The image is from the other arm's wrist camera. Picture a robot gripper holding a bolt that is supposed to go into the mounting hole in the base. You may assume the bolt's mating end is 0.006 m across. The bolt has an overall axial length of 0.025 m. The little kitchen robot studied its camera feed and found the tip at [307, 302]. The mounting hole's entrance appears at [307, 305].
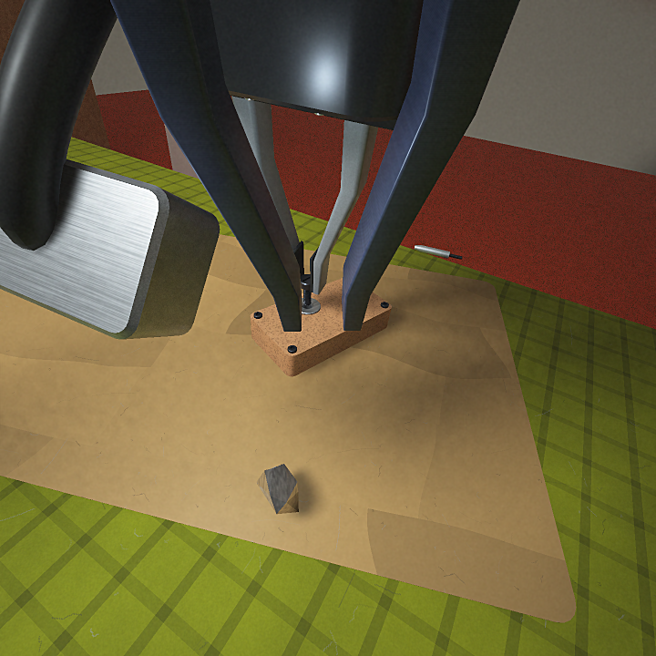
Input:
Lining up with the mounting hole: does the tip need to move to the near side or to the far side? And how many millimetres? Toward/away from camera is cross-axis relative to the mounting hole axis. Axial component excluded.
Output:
far side, 0.1 mm

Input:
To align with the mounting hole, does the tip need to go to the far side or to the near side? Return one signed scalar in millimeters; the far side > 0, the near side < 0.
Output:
+0.1

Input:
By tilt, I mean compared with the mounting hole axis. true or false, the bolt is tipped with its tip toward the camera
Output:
false
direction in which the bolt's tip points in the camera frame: [-0.03, 0.64, 0.76]
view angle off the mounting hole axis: 53°
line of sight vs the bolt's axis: 44°
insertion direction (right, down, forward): [-0.08, 0.76, 0.65]
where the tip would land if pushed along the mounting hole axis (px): [307, 305]
